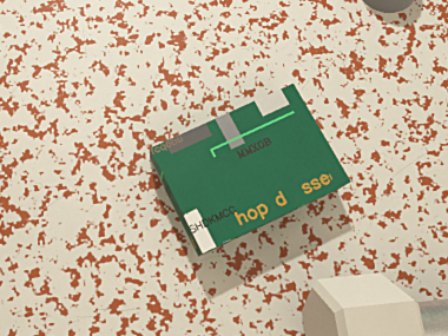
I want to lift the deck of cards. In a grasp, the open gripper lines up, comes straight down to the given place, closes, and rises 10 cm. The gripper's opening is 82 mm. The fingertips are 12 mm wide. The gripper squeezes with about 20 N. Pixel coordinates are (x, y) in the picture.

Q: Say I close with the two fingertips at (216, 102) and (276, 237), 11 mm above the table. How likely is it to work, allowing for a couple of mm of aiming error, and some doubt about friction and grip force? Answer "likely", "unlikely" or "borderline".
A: likely
